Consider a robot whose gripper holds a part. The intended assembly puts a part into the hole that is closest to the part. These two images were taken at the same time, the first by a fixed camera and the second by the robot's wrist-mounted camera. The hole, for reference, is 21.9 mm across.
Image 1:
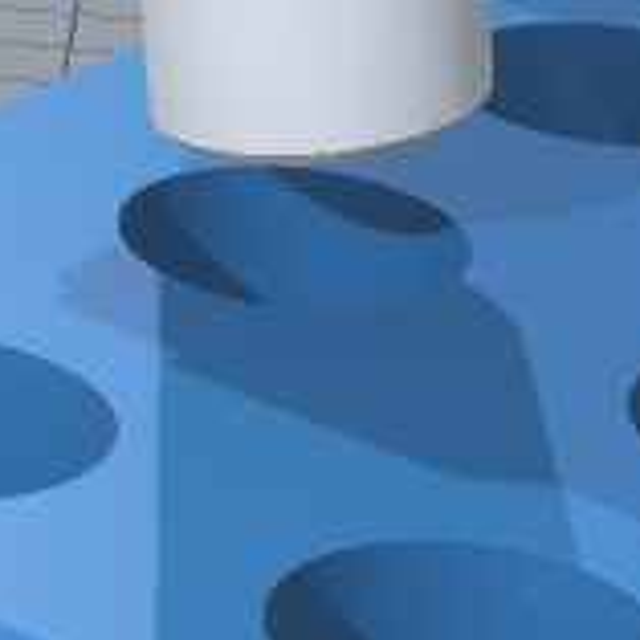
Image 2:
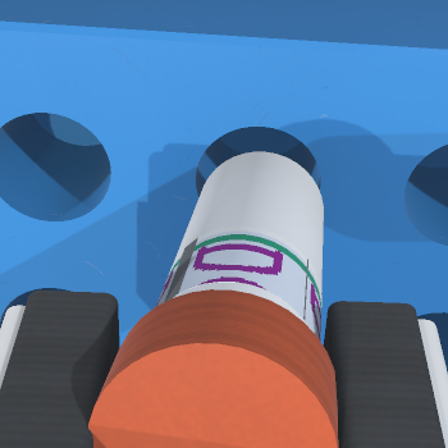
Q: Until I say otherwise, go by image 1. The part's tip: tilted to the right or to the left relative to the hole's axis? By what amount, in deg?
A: 11° right
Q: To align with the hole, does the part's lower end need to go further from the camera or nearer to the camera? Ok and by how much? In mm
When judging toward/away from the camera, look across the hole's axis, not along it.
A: 0.5 mm nearer
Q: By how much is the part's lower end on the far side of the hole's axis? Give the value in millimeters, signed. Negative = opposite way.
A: 0.5
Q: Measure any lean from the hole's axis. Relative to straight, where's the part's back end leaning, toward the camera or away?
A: It's leaning away from the camera.
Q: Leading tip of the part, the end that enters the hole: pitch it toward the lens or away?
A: Away
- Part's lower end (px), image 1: (321, 111)
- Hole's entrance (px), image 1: (294, 235)
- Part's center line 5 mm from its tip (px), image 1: (316, 32)
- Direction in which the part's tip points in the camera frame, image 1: [0.14, 0.87, 0.47]
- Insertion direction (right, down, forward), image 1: [-0.04, 0.84, 0.54]
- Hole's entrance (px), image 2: (257, 182)
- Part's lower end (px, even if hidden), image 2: (261, 208)
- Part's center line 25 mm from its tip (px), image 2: (247, 275)
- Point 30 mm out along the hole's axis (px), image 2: (252, 288)
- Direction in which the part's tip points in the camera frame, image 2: [0.08, -0.26, 0.96]
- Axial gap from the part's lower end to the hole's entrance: 8.1 mm
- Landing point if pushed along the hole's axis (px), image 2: (262, 183)
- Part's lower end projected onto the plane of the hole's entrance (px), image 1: (306, 233)
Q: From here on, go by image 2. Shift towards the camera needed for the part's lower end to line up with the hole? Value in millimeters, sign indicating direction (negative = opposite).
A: 0.3
